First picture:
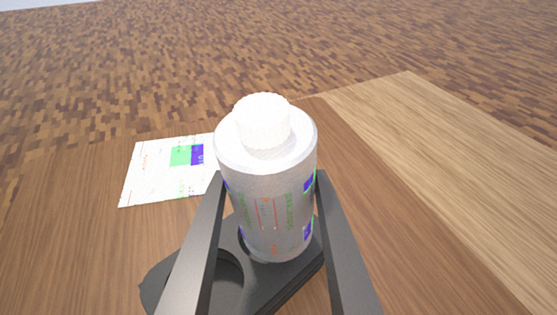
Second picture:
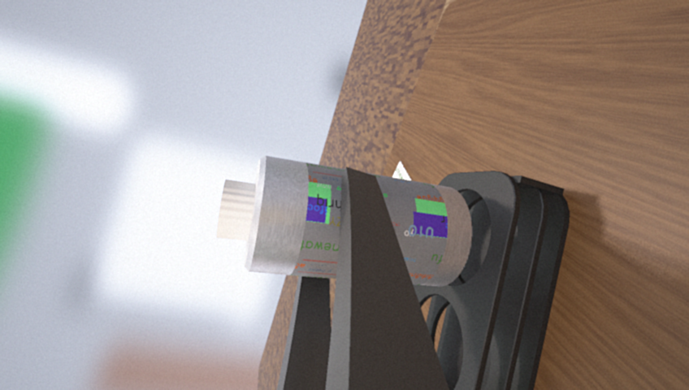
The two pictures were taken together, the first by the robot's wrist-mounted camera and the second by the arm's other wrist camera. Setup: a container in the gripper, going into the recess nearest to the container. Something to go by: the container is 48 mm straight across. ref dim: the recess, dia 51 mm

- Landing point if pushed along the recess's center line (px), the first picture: (277, 239)
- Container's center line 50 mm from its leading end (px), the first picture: (271, 185)

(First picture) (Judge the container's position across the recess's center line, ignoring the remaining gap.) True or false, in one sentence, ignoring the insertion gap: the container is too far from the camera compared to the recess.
False, it is not too far from the camera.

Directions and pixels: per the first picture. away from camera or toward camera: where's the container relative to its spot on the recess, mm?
toward camera, 6.8 mm
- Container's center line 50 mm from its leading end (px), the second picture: (345, 223)
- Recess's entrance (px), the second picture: (456, 236)
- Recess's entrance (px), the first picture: (272, 231)
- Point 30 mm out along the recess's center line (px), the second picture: (404, 224)
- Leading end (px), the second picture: (442, 235)
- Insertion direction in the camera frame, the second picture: [0.94, 0.23, 0.26]

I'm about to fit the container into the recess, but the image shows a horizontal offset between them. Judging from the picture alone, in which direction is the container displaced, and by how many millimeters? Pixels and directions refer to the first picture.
Right, 4.0 mm.
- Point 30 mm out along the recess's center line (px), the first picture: (270, 206)
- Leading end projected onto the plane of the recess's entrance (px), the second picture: (464, 240)

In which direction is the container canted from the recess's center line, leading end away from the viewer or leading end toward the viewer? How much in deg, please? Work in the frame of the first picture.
Away, 4.2°

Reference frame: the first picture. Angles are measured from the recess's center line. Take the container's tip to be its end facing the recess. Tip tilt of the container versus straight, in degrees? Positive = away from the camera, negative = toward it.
+4.2°

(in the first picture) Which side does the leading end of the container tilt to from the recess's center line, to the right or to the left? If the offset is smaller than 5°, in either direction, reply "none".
none
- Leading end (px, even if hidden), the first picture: (277, 229)
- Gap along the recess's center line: 1.26 cm
